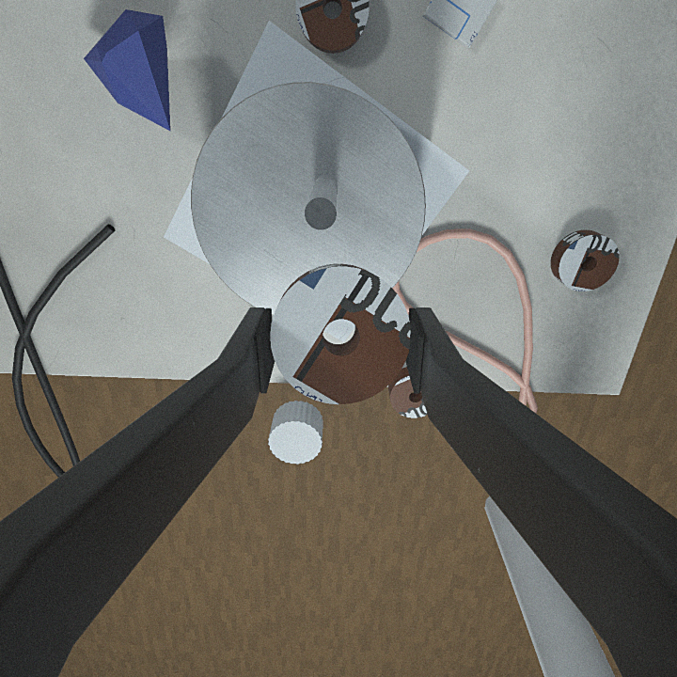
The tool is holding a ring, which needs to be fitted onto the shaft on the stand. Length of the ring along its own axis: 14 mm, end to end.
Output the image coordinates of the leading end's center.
(338, 327)

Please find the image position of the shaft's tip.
(320, 213)

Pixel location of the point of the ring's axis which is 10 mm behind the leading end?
(340, 334)

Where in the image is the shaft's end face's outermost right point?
(336, 215)

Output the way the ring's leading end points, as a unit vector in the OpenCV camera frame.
[-0.06, -0.21, 0.98]

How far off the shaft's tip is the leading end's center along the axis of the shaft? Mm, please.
Hard to tell from nearly end-on: roughly 0 to 11 mm. A look from the side would settle it.

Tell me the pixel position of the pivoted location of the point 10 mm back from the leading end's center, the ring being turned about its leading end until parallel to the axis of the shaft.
(338, 342)

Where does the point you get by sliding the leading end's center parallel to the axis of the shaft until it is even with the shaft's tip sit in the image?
(338, 319)

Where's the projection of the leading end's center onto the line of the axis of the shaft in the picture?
(319, 218)

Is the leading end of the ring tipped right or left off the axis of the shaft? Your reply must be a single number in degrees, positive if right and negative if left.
-3

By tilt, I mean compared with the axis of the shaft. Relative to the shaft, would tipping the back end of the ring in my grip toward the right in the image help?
No

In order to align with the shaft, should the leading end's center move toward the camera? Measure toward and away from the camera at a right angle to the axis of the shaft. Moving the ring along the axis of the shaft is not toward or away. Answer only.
Yes

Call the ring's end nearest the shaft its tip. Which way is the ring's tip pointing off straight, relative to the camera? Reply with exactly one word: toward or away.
away

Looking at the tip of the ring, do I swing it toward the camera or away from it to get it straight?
Toward
